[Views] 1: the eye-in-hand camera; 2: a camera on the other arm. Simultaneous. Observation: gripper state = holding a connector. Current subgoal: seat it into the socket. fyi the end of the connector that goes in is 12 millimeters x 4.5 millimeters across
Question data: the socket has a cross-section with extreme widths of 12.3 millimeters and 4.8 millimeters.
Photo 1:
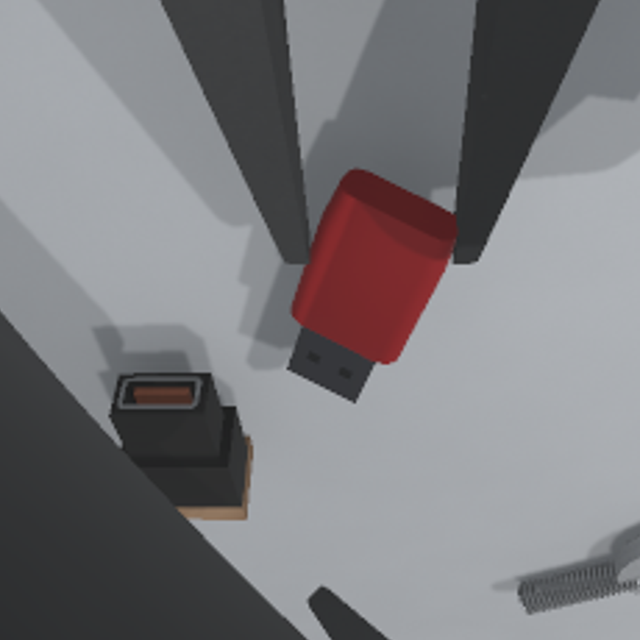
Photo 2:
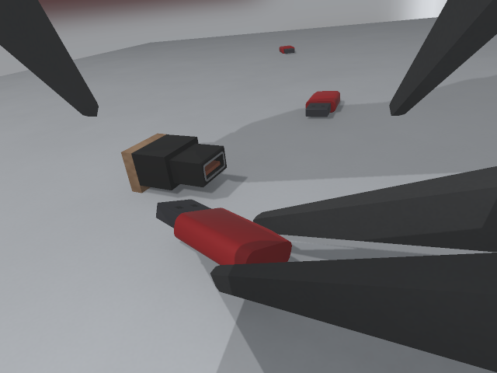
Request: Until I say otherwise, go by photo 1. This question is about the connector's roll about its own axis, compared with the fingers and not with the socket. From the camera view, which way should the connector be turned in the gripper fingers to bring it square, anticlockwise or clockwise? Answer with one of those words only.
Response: anticlockwise
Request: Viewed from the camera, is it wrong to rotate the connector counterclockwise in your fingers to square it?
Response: No
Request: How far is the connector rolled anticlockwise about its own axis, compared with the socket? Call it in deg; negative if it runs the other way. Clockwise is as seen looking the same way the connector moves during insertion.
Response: -20.7
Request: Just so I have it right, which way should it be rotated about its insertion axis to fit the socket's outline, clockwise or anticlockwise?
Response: Anticlockwise
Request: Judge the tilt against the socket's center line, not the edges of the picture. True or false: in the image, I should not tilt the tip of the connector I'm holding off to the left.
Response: True
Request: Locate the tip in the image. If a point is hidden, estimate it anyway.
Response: x=325, y=377
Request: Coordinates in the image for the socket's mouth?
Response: x=159, y=392
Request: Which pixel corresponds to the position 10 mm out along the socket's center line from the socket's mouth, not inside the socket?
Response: x=144, y=354
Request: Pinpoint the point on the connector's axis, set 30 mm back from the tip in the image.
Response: x=384, y=241
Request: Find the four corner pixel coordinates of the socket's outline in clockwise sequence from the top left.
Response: x=127, y=381, x=197, y=380, x=193, y=404, x=121, y=405
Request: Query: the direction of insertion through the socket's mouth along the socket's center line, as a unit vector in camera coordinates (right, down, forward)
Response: [-0.01, 0.56, 0.83]
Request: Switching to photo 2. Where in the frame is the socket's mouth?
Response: x=214, y=166
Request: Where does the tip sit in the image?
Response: x=174, y=207
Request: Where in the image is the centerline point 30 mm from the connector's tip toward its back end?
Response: x=248, y=247
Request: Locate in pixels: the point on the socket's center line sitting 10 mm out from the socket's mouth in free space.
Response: x=239, y=168
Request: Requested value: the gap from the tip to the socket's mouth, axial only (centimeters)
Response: 0.29 cm
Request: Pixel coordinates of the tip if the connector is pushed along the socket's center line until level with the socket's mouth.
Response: x=166, y=206
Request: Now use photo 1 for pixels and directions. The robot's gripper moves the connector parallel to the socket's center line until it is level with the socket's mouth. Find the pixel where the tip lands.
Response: x=326, y=388
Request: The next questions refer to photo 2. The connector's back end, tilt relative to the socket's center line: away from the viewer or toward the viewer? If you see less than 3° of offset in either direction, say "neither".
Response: Toward
